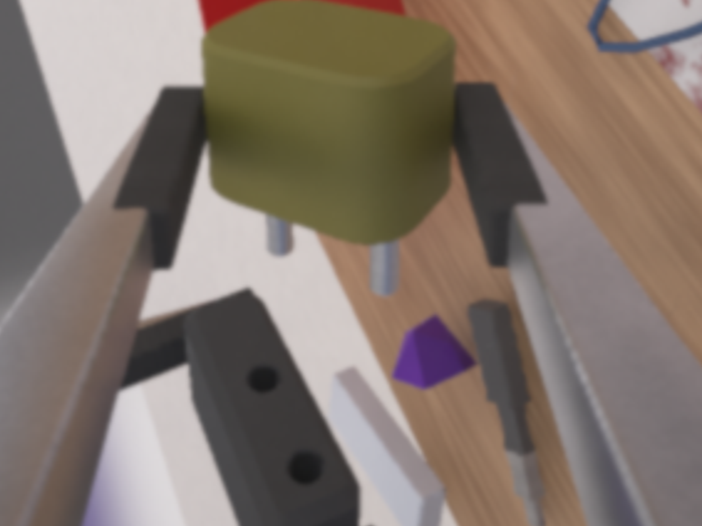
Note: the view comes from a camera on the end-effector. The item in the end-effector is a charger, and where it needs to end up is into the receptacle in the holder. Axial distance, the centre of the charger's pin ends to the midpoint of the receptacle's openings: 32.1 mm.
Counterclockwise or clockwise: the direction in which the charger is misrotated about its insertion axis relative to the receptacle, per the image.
counterclockwise
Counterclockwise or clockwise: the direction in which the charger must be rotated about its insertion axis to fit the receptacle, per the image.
clockwise
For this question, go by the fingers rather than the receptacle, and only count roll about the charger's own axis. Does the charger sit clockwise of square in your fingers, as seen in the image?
Yes
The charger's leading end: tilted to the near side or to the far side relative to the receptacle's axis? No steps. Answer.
near side
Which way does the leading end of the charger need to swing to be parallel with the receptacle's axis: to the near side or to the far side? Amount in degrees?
far side, 7 degrees
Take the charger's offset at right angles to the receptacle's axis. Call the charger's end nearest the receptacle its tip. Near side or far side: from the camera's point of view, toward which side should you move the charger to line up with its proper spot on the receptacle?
Near side
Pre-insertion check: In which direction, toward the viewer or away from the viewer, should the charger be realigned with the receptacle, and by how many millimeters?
Toward the viewer, 1.4 mm
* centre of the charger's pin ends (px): (330, 269)
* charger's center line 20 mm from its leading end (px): (328, 156)
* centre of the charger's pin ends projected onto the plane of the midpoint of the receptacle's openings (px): (330, 411)
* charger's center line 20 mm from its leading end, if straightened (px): (330, 165)
